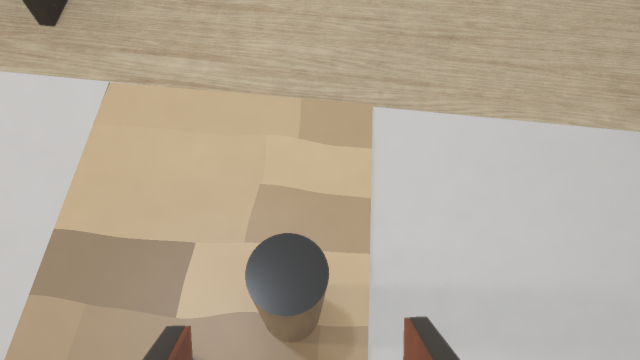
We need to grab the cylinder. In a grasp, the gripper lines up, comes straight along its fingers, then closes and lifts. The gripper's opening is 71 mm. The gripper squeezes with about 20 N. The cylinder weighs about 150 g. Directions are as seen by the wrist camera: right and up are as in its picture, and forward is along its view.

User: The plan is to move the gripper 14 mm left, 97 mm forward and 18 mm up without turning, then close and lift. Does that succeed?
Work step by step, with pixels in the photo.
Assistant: Open fingertips: (220, 252) and (345, 248)
Their height above the table: 98 mm
Way in: clear.
The fingers overlap it by 32 mm from their tips.
Width at the pads: 42 mm
Once gripped, the pads press on it head-on.
Weight: about 150 g
Center of mass: (289, 296)
The pads can hold that.
Answer: Yes.

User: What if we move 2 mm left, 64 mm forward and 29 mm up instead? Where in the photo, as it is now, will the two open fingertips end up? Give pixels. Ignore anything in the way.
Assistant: (228, 242) and (374, 238)

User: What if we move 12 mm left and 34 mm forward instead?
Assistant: (188, 322) and (358, 315)

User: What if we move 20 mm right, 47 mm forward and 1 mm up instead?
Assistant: (268, 311) and (426, 305)

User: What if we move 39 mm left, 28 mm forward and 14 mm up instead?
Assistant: (115, 291) and (293, 285)

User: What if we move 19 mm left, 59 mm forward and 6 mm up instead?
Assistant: (190, 291) and (339, 286)

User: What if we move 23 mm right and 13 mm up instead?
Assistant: (261, 316) and (469, 308)

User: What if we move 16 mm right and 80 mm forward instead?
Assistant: (269, 292) and (403, 288)
